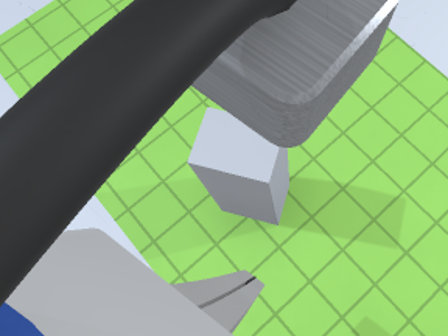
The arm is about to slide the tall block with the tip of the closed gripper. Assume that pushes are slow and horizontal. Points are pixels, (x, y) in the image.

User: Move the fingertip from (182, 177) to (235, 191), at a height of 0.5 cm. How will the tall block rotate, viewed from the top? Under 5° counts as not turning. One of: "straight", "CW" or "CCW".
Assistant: straight
